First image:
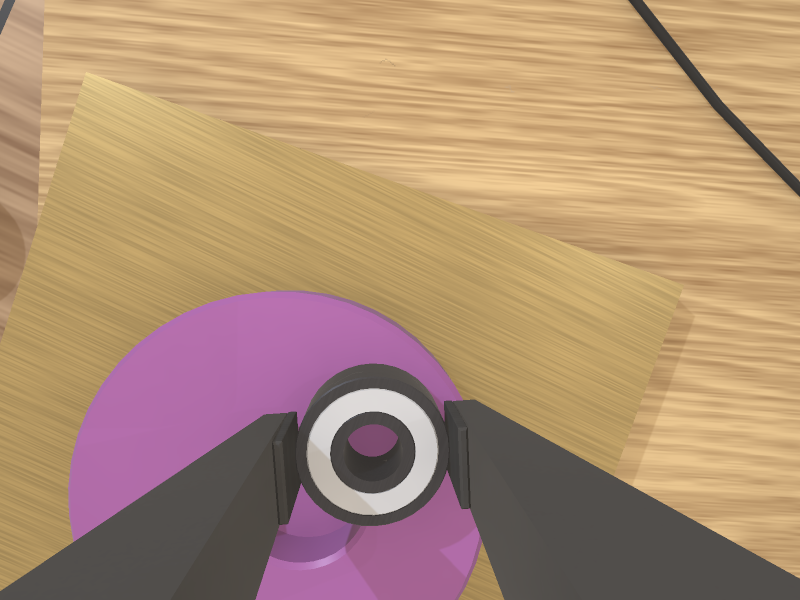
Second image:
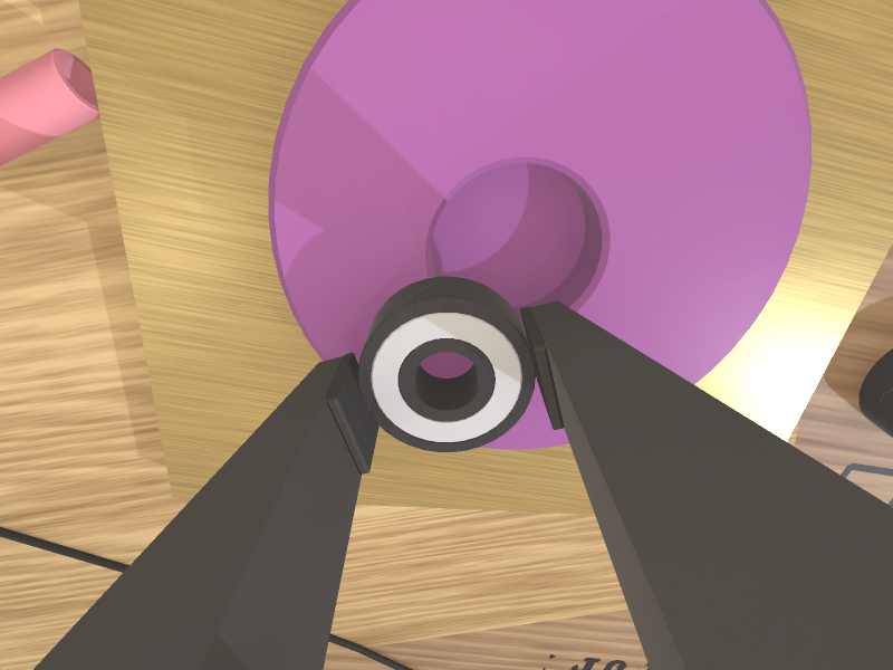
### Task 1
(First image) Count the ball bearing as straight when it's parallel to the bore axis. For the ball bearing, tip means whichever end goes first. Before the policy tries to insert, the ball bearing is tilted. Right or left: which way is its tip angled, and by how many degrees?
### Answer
Left, 2.8 degrees
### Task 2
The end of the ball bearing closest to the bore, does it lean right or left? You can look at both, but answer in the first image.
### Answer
It leans left.
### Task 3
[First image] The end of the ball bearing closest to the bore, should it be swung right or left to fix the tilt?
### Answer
It should be swung right.
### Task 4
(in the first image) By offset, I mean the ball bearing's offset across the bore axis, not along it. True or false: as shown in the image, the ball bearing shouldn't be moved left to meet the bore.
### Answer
False
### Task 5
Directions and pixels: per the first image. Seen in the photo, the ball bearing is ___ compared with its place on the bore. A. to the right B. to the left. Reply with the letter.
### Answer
A
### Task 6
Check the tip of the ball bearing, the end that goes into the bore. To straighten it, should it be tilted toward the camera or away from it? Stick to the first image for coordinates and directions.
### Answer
Away from it
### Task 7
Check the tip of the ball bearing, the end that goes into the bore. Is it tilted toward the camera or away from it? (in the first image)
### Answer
Toward the camera
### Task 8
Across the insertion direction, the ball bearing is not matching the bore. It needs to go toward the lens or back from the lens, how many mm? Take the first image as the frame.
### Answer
Back from the lens, 20.9 mm.
